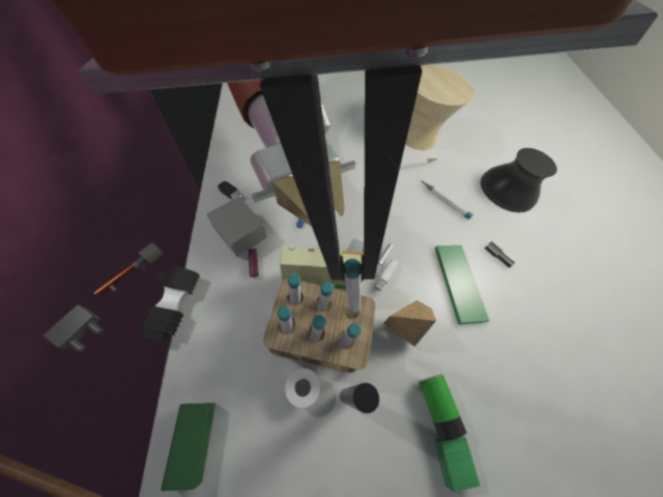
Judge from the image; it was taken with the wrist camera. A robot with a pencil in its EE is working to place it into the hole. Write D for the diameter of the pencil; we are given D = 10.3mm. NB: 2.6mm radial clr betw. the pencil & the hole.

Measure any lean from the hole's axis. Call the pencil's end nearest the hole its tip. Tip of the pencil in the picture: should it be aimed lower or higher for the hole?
higher
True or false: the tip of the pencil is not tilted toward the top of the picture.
True
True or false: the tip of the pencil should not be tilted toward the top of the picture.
False
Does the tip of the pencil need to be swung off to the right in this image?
No.
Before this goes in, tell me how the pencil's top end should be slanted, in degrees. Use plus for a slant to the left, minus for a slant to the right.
-11°
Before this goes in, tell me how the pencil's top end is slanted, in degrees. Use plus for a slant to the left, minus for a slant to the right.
+11°
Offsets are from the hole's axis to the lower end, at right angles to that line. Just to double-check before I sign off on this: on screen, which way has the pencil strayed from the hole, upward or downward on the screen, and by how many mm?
Downward, 11 mm
